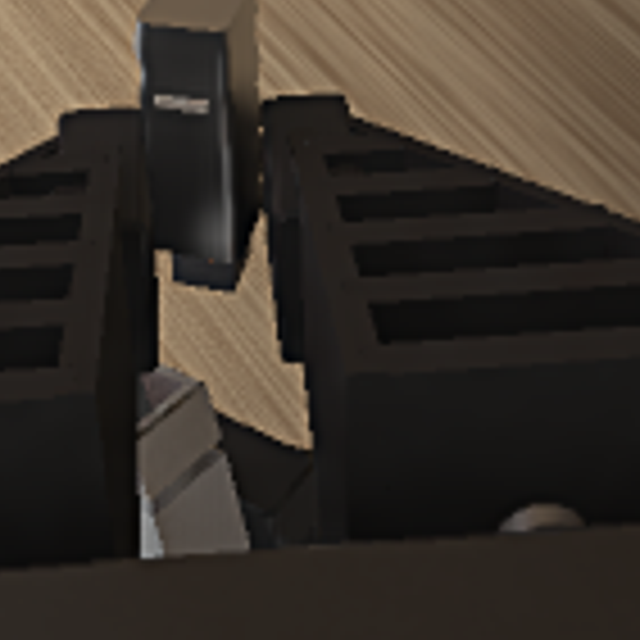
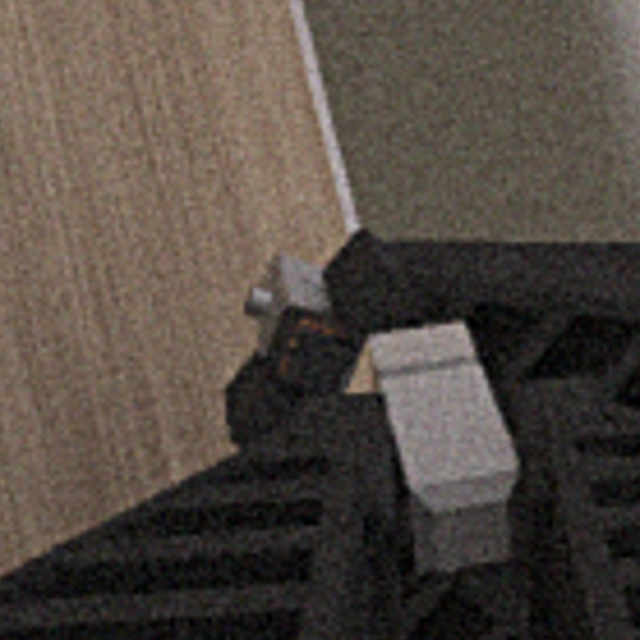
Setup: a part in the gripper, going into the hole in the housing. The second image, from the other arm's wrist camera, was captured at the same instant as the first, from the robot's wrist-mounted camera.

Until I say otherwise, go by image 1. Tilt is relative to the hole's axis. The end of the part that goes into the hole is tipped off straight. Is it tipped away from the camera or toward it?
away

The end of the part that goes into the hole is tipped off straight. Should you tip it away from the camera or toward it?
toward

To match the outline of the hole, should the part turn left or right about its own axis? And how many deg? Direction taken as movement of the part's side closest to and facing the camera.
left, 27 deg

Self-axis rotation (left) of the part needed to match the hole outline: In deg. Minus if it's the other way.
+27

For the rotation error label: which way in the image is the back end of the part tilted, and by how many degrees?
Right, 8°

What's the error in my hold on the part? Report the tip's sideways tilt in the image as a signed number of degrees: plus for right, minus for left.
-8°

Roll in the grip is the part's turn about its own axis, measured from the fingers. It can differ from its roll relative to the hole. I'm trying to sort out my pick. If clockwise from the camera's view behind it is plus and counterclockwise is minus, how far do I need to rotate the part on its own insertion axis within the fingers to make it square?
-19°

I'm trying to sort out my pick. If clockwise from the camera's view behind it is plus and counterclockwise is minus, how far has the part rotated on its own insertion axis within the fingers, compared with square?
19°

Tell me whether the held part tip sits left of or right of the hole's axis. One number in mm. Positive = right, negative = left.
+10

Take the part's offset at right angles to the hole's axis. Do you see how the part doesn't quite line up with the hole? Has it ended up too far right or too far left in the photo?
It's ended up too far right.

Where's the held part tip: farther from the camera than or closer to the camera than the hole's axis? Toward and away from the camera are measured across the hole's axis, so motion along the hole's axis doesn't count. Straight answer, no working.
farther

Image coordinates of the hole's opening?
[135, 393]

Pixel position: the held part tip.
[213, 268]

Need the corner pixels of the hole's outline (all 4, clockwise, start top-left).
[86, 403], [138, 362], [185, 384], [132, 427]

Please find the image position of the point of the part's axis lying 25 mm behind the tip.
[197, 34]

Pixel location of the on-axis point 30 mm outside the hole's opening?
[52, 100]

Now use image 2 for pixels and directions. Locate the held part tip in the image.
[320, 366]

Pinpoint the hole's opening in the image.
[418, 366]

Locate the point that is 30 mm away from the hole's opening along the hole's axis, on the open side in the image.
[375, 230]

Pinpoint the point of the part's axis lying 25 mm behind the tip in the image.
[300, 298]

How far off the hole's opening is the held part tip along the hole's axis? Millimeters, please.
9 mm

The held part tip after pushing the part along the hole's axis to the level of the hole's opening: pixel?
[330, 414]

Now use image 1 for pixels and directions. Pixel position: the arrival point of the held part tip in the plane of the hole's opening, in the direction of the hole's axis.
[234, 350]

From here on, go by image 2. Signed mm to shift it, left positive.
-10 mm
